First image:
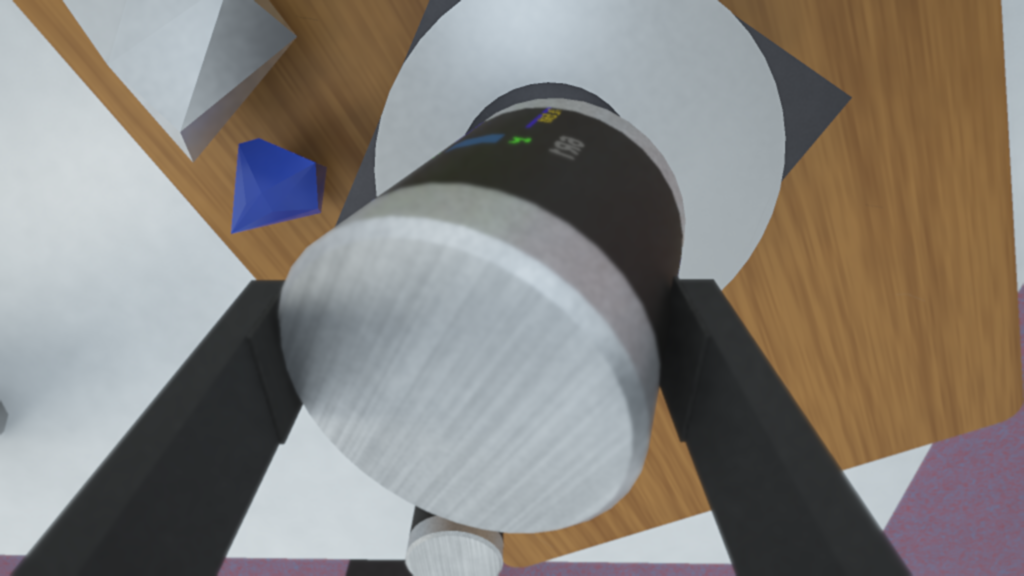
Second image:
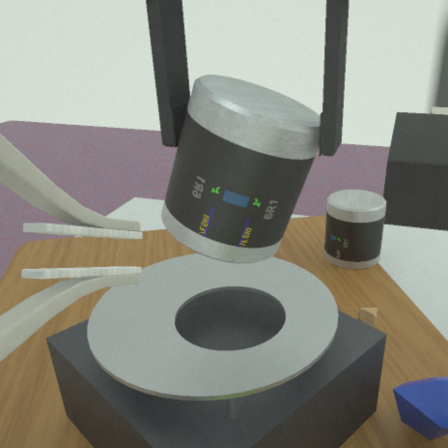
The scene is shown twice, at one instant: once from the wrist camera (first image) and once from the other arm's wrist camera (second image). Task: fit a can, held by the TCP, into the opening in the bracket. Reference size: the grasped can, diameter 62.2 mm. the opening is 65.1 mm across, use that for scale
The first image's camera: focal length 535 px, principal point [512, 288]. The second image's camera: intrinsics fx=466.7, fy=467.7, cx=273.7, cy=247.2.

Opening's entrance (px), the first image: [546, 177]
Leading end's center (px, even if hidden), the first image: [559, 221]
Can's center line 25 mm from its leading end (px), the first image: [530, 268]
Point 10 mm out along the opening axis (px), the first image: [547, 187]
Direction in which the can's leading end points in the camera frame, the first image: [0.33, -0.51, 0.79]
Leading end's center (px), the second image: [220, 230]
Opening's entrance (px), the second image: [230, 315]
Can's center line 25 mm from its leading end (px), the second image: [234, 187]
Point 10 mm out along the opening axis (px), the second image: [230, 300]
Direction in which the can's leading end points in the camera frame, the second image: [-0.33, 0.82, 0.46]
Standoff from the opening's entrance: 58.2 mm
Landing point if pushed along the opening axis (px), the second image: [225, 323]
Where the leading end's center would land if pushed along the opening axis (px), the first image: [548, 155]
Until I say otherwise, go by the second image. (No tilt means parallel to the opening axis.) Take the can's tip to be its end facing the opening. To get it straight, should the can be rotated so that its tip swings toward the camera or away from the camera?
Toward the camera
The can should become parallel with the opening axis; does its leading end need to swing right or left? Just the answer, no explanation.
Right
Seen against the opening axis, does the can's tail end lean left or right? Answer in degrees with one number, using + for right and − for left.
19
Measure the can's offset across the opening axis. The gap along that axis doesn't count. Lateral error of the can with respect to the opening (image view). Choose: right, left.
Left
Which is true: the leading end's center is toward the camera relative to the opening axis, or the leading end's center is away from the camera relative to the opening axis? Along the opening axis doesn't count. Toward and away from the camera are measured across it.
Toward
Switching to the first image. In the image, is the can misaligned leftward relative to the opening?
No
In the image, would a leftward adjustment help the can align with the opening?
Yes
